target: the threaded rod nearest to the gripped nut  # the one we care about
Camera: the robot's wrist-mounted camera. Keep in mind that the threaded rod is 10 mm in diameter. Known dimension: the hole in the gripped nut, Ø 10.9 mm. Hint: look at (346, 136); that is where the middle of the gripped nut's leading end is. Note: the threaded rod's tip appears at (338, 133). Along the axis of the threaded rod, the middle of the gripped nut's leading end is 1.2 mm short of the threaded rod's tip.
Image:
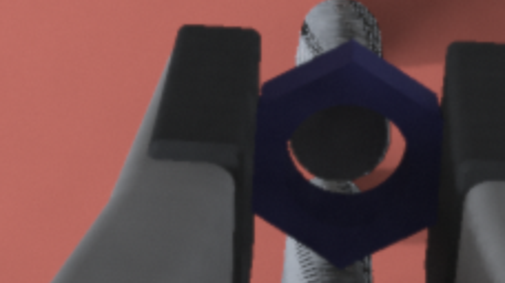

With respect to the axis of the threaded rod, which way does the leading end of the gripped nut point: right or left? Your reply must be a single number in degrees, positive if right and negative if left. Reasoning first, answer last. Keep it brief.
Leading end at (346, 136)
10 mm back along its center line: (346, 172)
If it were straight, that would be at (346, 172)
The difference has a component of 0.0 px left
At about 11.81 px/mm, that's 0.0 / 11.81 = 0.0 mm
Its back end leans asin(0.0 / 10) = 0° that way
So: 0
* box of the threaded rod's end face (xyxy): [287, 83, 390, 183]
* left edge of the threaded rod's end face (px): (287, 133)
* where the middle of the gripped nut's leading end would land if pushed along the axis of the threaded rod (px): (346, 132)
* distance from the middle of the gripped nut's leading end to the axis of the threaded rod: 0.7 mm
